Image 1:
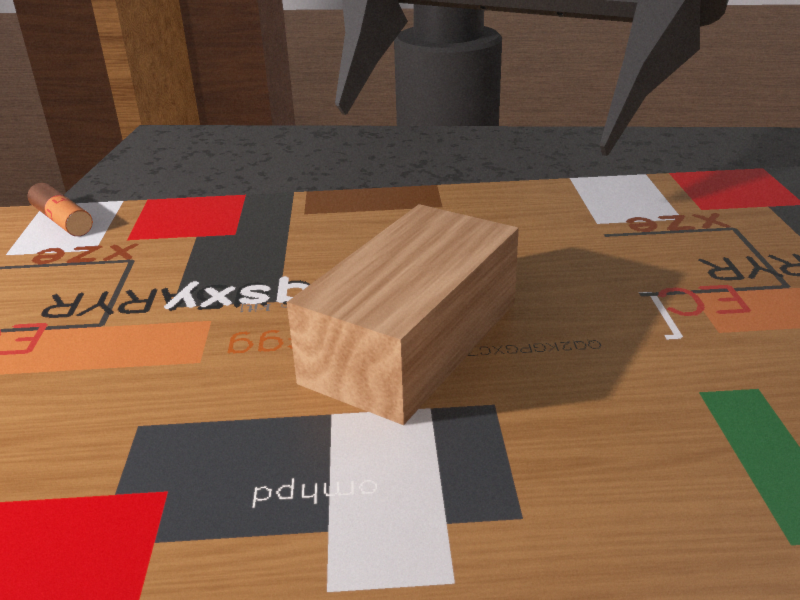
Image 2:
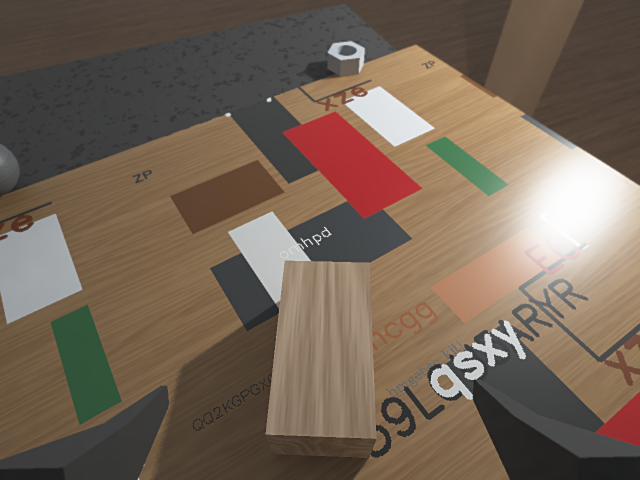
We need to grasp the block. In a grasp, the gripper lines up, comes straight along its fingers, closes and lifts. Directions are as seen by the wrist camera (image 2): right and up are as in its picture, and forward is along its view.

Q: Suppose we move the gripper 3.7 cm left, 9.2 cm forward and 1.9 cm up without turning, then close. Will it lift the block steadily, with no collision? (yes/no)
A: no
